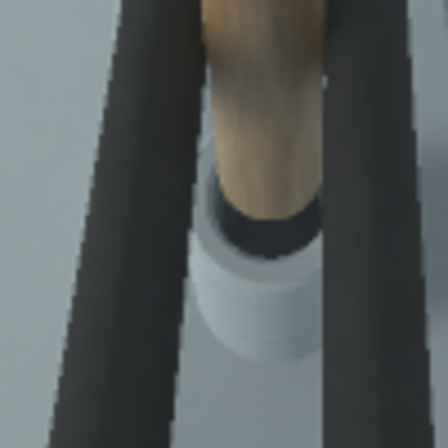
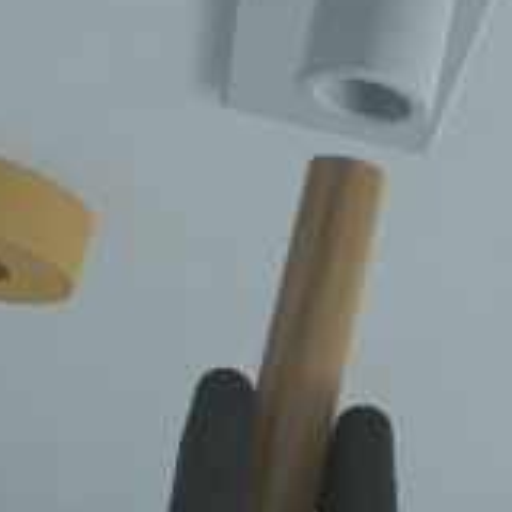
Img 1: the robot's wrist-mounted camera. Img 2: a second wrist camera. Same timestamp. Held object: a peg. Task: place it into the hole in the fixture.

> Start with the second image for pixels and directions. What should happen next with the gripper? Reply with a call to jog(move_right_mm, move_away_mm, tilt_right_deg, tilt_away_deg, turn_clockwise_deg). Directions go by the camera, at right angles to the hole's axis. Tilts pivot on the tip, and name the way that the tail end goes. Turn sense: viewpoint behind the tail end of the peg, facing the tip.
jog(0.0, 0.0, 0, 0, 0)

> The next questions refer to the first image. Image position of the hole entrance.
(271,196)

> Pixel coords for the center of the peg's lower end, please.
(269,167)

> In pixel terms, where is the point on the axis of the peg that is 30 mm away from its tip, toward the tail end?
(263,6)

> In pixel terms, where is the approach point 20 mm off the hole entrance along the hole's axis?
(266,104)

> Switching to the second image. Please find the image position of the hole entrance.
(362,101)

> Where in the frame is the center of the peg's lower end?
(347,171)

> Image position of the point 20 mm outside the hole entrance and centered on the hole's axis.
(315,317)

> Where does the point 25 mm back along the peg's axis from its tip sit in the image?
(282,456)

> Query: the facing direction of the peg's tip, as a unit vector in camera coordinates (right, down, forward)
[0.22, -0.87, 0.43]

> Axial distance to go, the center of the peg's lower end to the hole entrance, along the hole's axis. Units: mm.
6.8 mm

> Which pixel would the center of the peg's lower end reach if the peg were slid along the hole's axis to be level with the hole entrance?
(362,101)

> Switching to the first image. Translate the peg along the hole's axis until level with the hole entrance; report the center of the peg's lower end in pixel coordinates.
(271,196)

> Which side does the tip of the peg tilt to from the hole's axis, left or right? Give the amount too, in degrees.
0°

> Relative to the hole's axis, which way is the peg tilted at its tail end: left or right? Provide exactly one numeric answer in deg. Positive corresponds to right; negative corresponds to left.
0
